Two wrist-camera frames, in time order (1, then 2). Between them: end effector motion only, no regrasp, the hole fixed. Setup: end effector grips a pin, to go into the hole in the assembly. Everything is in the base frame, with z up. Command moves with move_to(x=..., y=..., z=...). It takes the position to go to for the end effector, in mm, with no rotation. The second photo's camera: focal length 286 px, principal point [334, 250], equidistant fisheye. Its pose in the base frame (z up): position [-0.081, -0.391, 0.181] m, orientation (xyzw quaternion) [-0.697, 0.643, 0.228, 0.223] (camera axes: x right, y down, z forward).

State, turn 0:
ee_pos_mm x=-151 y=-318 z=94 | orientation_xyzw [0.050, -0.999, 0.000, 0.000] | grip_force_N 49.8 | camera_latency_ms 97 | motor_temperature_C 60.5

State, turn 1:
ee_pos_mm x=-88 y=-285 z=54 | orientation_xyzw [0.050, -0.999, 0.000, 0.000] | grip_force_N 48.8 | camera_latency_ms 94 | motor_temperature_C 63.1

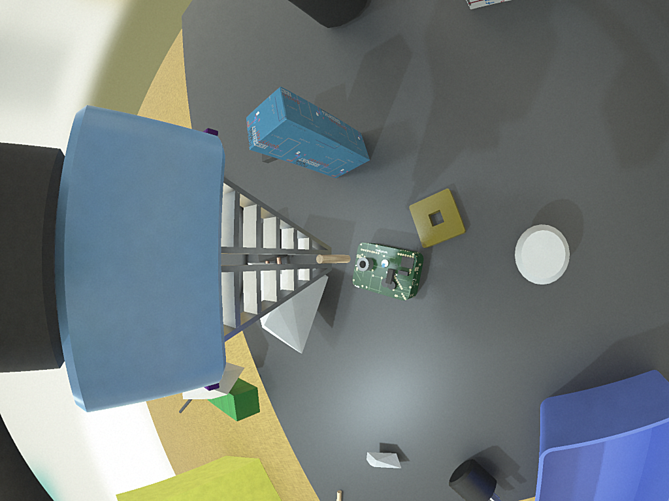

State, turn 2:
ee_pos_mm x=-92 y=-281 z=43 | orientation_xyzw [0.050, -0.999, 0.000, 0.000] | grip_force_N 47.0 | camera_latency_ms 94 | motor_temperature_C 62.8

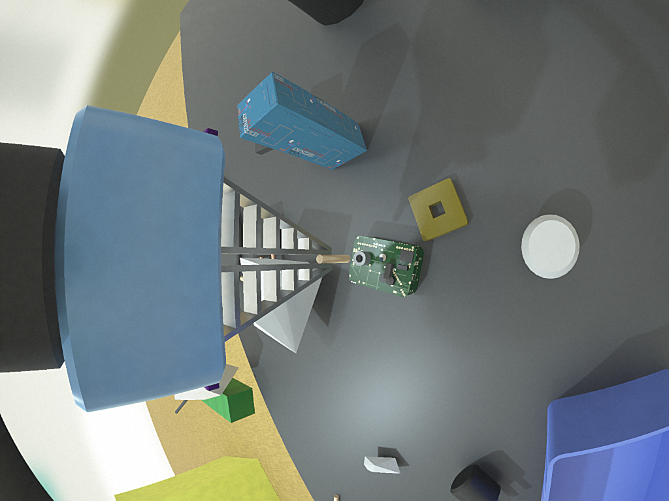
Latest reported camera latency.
94 ms
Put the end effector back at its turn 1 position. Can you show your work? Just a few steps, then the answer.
Now at x=-92 y=-281 z=43
Move by x=4 y=-4 z=11
x: -92 + 4 = -88
y: -281 - 4 = -285
z: 43 + 11 = 54
So: move_to(x=-88, y=-285, z=54)
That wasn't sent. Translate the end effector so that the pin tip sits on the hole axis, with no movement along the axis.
move_to(x=-92, y=-281, z=43)
